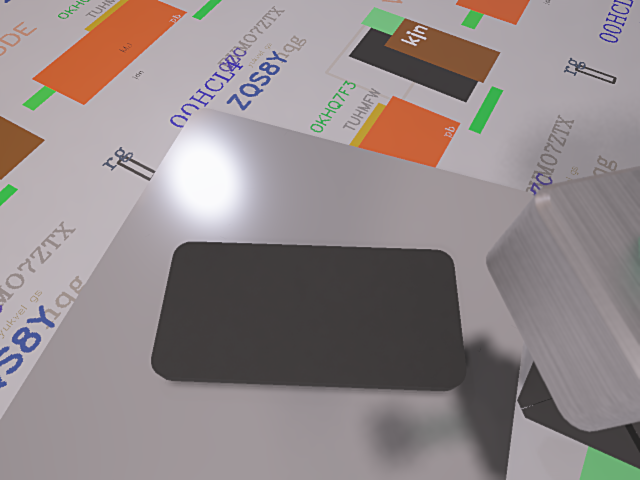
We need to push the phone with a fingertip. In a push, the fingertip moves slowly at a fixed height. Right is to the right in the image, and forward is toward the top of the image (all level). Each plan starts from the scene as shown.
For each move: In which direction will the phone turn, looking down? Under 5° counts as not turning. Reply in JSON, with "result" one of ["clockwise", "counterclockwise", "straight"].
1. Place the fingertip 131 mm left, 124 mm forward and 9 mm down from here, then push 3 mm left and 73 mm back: {"result": "counterclockwise"}
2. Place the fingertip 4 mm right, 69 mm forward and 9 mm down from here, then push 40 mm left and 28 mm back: {"result": "clockwise"}
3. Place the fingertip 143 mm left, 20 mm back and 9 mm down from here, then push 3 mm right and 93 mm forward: {"result": "clockwise"}
